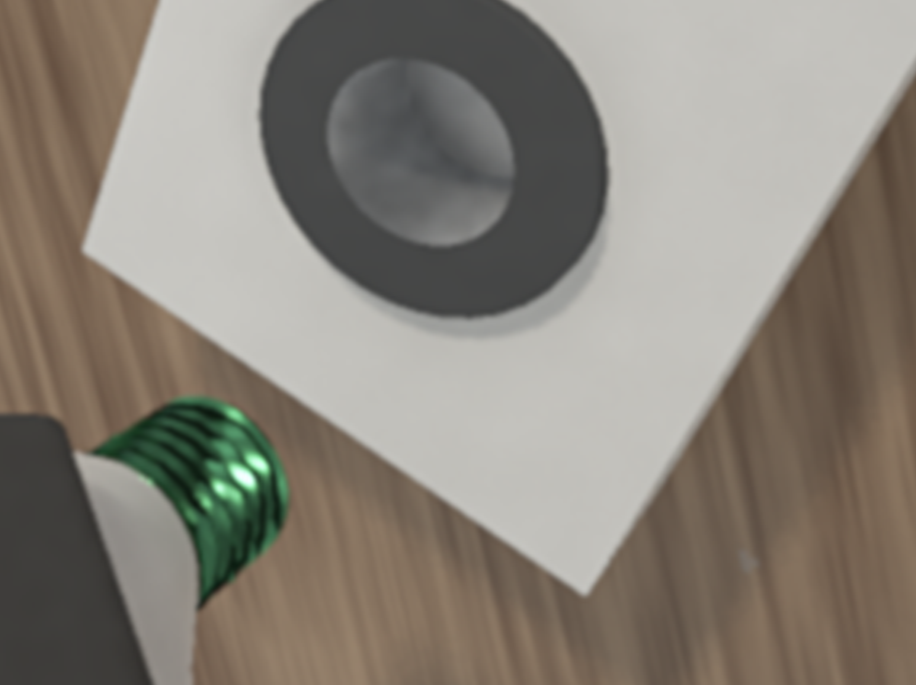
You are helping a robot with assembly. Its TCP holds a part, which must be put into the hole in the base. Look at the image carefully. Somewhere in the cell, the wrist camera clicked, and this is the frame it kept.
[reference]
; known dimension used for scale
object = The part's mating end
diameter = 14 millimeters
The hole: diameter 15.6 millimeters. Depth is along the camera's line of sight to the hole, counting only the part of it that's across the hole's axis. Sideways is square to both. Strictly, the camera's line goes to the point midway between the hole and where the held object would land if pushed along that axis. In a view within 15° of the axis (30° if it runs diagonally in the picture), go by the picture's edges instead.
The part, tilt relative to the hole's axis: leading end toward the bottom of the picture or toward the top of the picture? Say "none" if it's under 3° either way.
down
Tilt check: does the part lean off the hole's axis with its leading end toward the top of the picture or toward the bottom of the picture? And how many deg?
4° down
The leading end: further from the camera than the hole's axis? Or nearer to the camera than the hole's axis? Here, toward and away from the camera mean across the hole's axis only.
further
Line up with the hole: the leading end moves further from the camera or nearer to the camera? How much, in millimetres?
23.0 mm nearer
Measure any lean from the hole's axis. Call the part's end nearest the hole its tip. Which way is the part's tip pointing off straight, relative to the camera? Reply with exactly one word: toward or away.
away
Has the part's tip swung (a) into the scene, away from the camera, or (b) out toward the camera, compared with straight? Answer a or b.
a
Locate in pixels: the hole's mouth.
[417, 153]
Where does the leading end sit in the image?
[216, 474]
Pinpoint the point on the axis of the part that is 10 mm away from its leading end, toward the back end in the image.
[145, 527]
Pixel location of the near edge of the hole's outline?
[480, 94]
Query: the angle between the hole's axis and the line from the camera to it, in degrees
35
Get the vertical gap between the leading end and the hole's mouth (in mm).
17.1
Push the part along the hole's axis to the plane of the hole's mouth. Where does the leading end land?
[321, 374]
